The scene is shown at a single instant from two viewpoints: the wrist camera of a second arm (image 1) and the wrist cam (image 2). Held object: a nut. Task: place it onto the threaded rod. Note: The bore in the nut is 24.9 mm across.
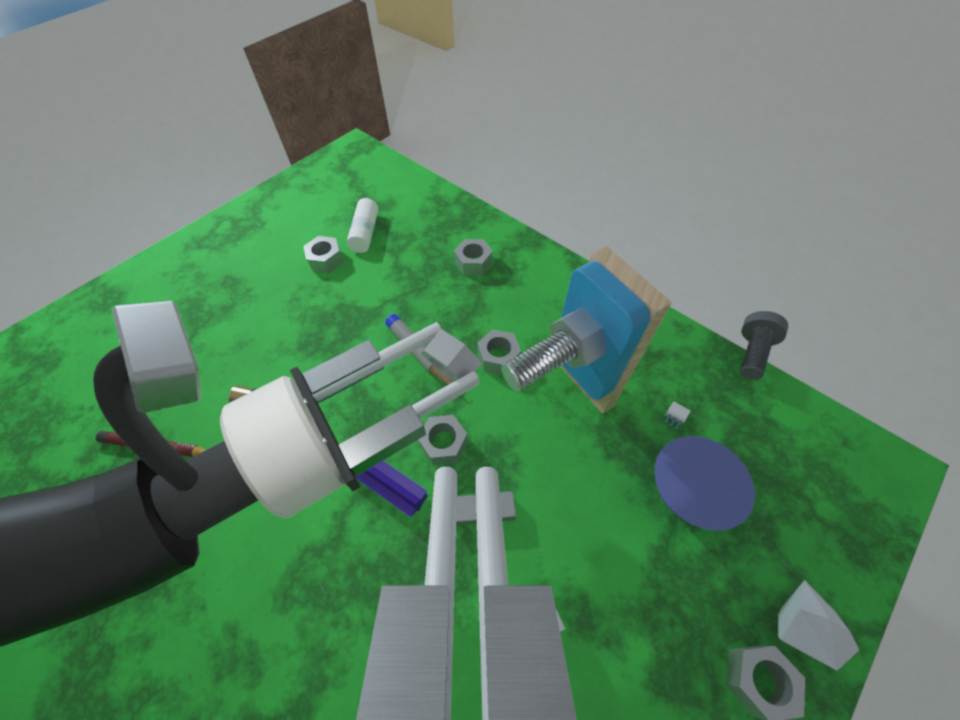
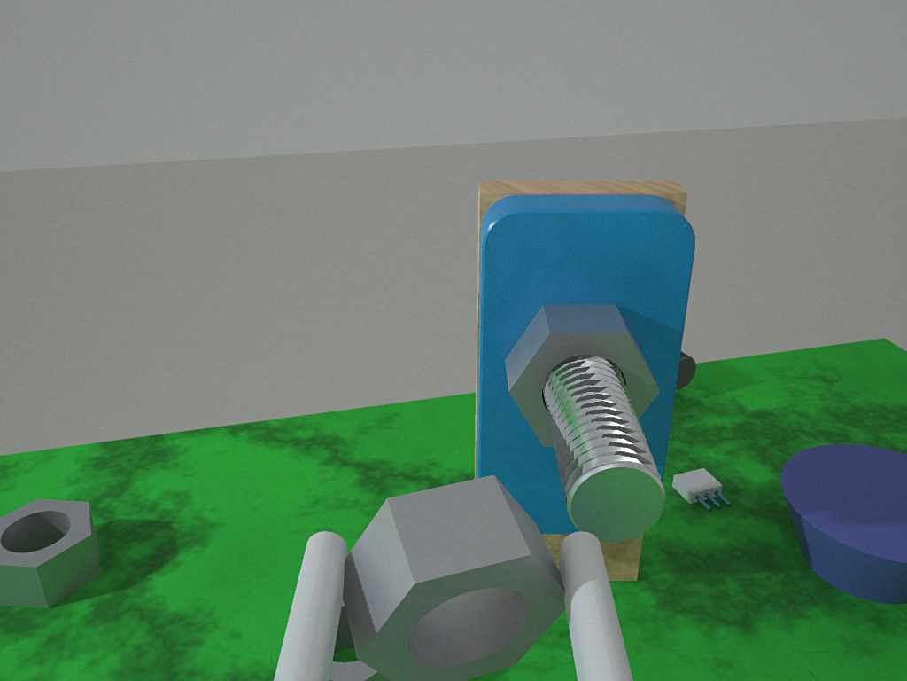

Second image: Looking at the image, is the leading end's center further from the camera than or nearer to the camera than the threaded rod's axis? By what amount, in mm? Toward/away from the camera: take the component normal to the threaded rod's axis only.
9.3 mm nearer
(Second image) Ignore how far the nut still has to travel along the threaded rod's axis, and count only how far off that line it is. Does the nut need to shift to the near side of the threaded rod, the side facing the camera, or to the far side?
far
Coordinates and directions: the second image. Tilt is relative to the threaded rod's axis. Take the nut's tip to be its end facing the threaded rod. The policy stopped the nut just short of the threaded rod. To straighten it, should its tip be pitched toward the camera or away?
Its tip should be pitched away from the camera.
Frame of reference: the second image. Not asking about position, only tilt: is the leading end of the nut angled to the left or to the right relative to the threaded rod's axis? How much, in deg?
16° left
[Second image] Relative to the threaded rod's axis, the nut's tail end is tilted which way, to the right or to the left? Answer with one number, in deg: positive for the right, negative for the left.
+16
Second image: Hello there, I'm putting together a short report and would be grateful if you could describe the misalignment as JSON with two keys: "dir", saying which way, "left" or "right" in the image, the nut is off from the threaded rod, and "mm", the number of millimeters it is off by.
{"dir": "left", "mm": 40.6}
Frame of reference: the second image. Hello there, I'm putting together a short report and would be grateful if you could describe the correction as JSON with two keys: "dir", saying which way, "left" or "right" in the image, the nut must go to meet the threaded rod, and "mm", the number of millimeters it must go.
{"dir": "right", "mm": 40.6}
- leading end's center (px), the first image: [458, 347]
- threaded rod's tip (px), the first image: [509, 378]
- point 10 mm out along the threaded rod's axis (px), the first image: [498, 384]
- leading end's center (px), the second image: [438, 545]
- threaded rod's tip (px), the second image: [617, 505]
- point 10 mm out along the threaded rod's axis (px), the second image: [625, 533]
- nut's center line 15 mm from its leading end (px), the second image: [460, 605]
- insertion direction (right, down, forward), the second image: [0.00, -0.44, 0.90]
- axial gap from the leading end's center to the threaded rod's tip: 17.9 mm
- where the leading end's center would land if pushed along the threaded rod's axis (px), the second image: [440, 494]
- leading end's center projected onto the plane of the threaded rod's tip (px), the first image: [478, 337]
